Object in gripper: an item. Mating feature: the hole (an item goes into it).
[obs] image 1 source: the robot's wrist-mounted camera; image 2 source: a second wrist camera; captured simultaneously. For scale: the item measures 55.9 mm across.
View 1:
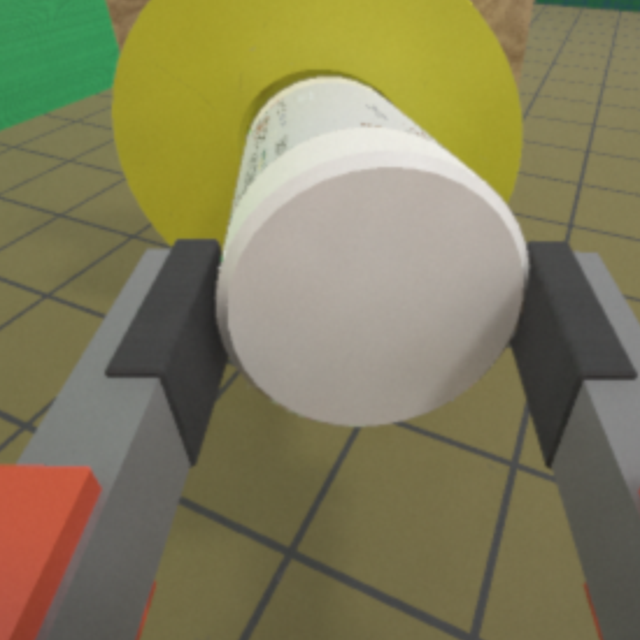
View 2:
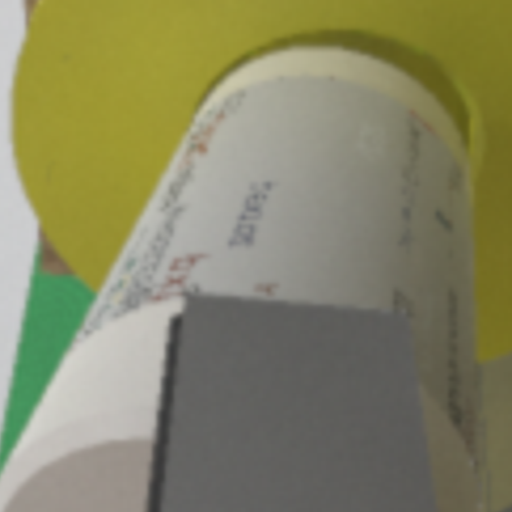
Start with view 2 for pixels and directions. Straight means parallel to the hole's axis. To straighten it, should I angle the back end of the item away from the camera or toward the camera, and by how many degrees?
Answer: Away from the camera, 11 degrees
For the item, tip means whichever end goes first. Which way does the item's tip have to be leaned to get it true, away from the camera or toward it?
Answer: Toward
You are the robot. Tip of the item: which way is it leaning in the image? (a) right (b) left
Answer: a
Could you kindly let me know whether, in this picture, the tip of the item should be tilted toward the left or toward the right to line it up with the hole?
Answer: The tip should be tilted toward the left.
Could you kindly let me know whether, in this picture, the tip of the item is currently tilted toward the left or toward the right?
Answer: The tip is tilted toward the right.
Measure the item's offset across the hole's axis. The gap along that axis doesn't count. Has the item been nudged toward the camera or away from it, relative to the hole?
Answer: Toward it
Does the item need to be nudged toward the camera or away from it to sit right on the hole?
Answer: Away from it
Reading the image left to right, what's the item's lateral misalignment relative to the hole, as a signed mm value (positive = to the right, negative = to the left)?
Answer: -1.9 mm
